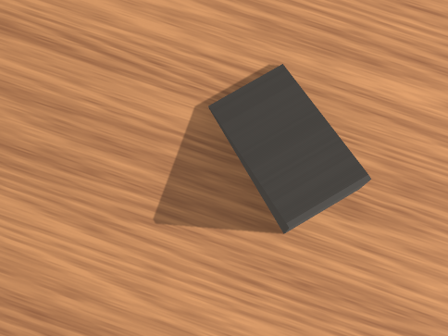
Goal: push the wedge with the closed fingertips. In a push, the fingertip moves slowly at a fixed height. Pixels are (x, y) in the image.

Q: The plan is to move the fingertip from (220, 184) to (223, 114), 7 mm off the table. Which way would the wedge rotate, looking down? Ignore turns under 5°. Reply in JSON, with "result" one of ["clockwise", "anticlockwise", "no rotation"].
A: {"result": "clockwise"}
